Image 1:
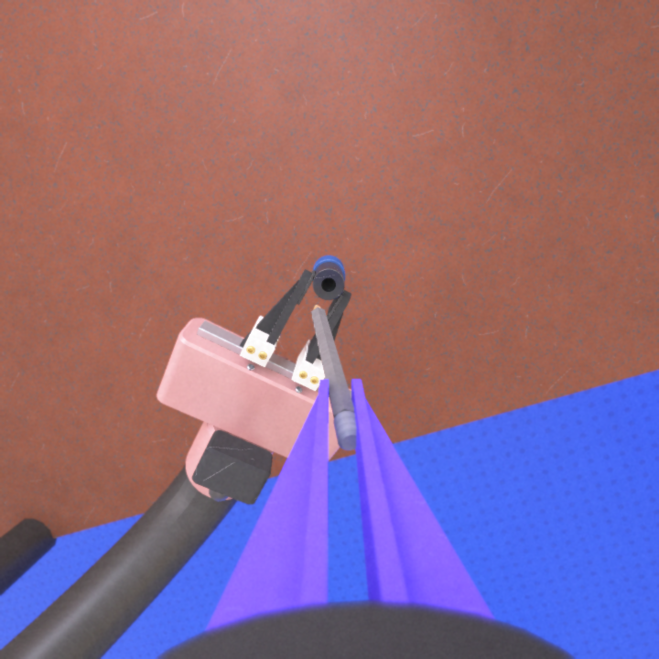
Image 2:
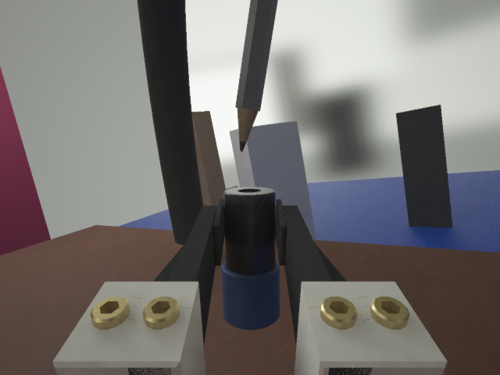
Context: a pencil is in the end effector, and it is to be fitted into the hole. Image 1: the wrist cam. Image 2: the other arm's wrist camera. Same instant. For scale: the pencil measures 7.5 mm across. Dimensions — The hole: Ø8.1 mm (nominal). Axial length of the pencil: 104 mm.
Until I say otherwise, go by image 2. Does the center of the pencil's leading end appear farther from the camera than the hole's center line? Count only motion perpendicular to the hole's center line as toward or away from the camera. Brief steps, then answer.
Leading end at (241, 151), hole at (249, 190)
Gap along the axis ≈ 13.7 mm
Pushed straight in, it lands at (242, 195)
Its miss has a component of 5.1 px closer to the camera
Scale that way ≈ 0.52 px/mm
Offset = 5.1 / 0.52 = 9.8 mm
Final answer: no
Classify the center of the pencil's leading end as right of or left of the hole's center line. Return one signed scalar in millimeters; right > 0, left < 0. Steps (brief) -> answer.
Leading end at (241, 151), hole at (249, 190)
Gap along the axis ≈ 13.7 mm
Pushed straight in, it lands at (242, 195)
Its miss has a component of 7.2 px left
Scale that way ≈ 3.05 px/mm
Offset = 7.2 / 3.05 = 2.4 mm
Final answer: -2.4
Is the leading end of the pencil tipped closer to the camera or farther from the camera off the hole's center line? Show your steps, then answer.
If it were straight, the pencil would be seen about 88° from end-on
It's seen about 85° from end-on
Its back end leans 88 - 85 = 3° closer to the camera, so its leading end points farther from the camera
Final answer: farther
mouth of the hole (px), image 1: (328, 284)
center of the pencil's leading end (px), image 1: (315, 304)
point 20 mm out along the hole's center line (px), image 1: (328, 292)
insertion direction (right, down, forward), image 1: [0.00, -0.31, 0.95]
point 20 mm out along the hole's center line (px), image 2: (248, 131)
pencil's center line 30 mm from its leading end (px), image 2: (257, 47)
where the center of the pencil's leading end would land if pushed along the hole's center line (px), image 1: (316, 298)
